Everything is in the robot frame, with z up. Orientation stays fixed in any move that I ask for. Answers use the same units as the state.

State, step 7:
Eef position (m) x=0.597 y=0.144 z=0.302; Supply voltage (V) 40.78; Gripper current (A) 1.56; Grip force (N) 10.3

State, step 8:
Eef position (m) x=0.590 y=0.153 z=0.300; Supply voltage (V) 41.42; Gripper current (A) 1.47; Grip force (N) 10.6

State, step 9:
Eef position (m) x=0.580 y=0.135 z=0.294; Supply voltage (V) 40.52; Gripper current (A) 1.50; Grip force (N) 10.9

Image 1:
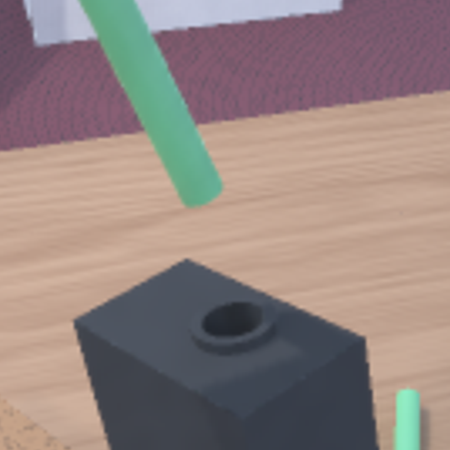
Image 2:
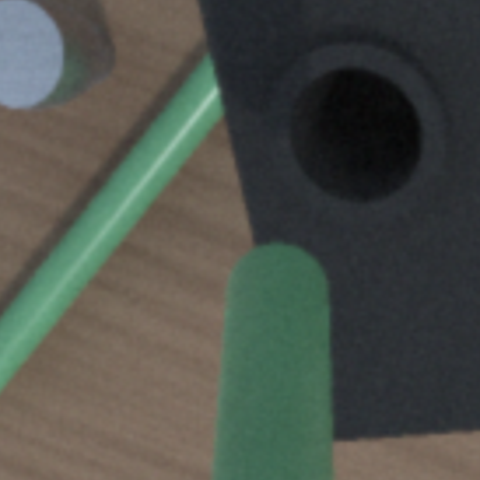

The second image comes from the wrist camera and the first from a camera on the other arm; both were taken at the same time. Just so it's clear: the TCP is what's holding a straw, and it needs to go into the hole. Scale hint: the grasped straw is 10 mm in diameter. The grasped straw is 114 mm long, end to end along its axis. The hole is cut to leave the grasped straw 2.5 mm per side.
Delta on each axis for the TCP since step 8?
x=-0.010 y=-0.018 z=-0.006
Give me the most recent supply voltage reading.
40.52 V
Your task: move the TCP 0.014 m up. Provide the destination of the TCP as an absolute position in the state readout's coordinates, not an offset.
x=0.580 y=0.135 z=0.308
